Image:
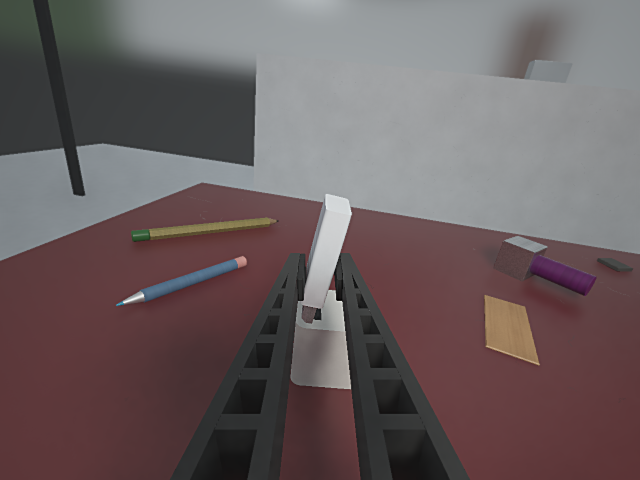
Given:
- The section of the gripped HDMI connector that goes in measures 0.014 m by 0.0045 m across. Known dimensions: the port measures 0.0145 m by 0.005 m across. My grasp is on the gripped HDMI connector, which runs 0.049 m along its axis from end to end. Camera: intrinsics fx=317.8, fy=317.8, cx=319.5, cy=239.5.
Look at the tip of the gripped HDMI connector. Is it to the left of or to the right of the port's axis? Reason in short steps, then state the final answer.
Tip at (307, 311), port at (315, 310)
Gap along the axis ≈ 10.2 mm
Pushed straight in, it lands at (305, 331)
Its miss has a component of 8.4 px left
Scale that way ≈ 2.21 px/mm
Offset = 8.4 / 2.21 = 3.8 mm
Answer: Left
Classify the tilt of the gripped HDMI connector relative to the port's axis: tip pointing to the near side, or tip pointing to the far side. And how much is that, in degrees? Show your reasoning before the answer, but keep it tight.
If it were straight, the gripped HDMI connector would be seen about 54° from end-on
It's seen about 52° from end-on
Its top leans 54 - 52 = 2° to the near side, so its tip points to the far side
Answer: Far side, 2°
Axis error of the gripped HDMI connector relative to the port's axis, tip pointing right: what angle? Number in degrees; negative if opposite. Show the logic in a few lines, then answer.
Tip at (307, 311)
30 mm back along its center line: (324, 250)
If it were straight, that would be at (314, 246)
The difference has a component of 10.7 px right
At about 2.65 px/mm, that's 10.7 / 2.65 = 4.0 mm
Its top leans asin(4.0 / 30) = 8° that way, so its tip points left
Answer: -8
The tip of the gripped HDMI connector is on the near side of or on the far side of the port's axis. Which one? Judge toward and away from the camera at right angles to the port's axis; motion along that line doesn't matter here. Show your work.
Tip at (307, 311), port at (315, 310)
Gap along the axis ≈ 10.2 mm
Pushed straight in, it lands at (305, 331)
Its miss has a component of 22.2 px to the near side
Scale that way ≈ 1.4 px/mm
Offset = 22.2 / 1.4 = 15.9 mm
Answer: Near side
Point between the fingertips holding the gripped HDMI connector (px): (319, 263)
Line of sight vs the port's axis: 54°
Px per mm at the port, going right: 2.1
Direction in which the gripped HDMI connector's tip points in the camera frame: [-0.24, 0.87, 0.43]
